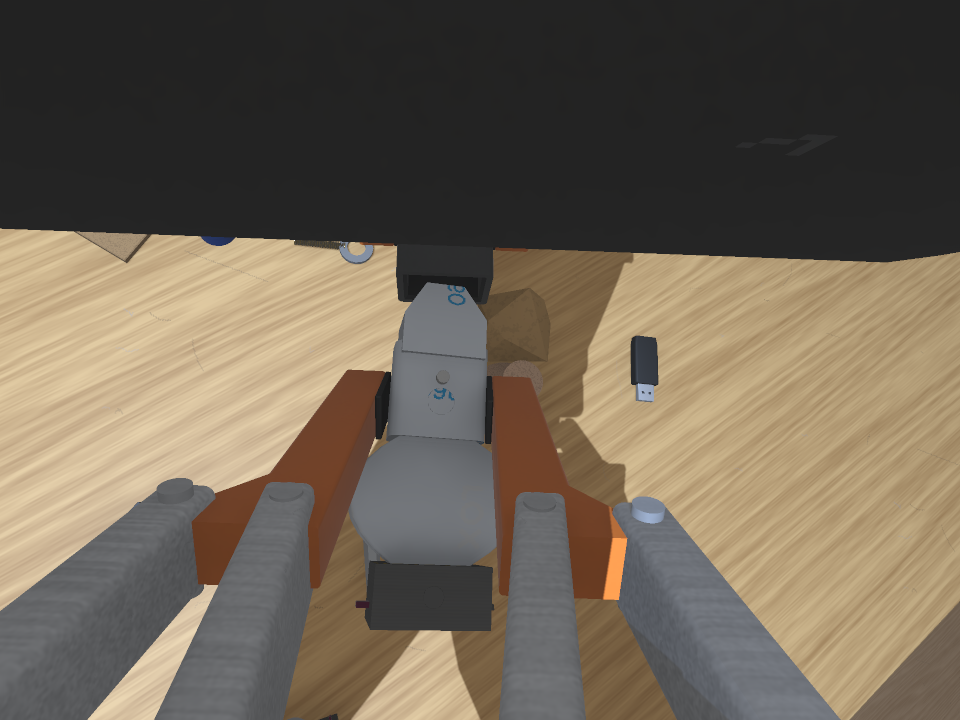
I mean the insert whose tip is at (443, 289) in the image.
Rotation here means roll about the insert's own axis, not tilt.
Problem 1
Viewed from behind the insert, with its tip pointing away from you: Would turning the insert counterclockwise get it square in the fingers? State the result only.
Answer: yes
